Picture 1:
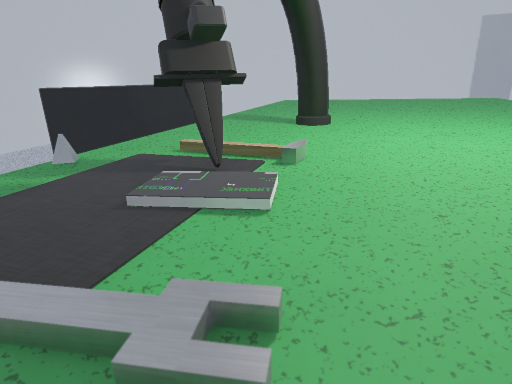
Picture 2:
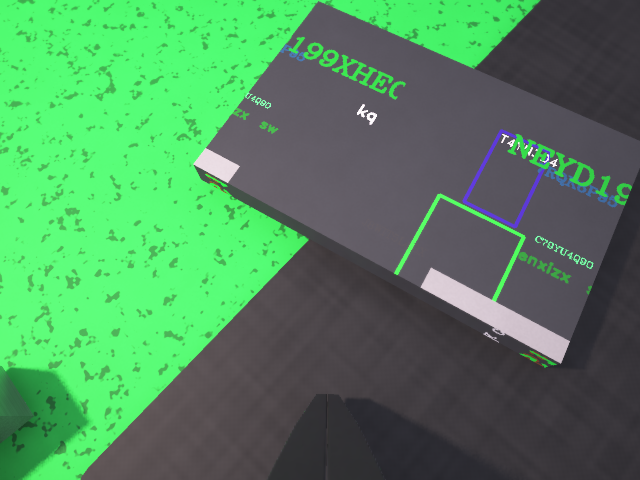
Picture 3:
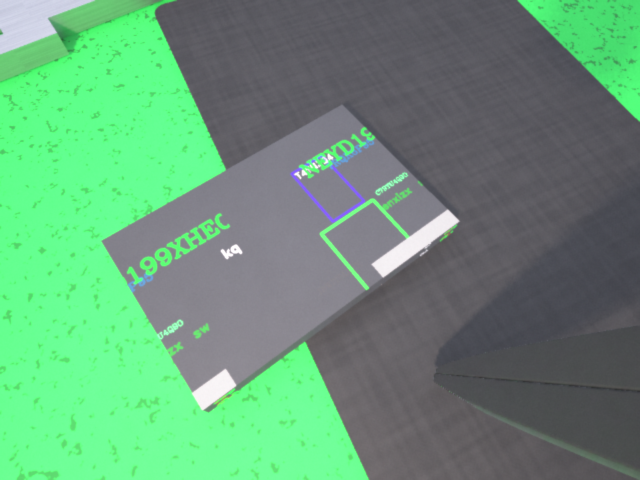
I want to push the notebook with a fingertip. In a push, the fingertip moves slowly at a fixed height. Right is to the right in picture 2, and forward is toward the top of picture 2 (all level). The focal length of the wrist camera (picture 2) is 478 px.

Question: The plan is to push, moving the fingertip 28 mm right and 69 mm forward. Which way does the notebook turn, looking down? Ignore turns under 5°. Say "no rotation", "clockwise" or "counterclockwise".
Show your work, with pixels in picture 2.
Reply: The push goes from [327, 409] to [407, 201].
In picture 2, it goes mostly up.
The center of mass is at [418, 162].
The push's line passes through the center of mass.
Pushing up, through the center of mass, slides it with almost no turn.
Answer: no rotation
